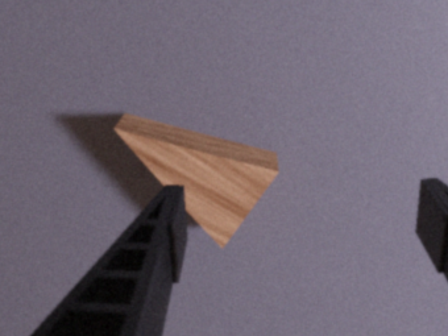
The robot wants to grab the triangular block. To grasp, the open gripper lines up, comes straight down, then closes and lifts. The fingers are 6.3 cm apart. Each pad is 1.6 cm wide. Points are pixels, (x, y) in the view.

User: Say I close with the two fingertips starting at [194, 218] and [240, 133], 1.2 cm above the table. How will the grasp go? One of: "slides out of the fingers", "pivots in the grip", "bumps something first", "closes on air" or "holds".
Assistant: holds
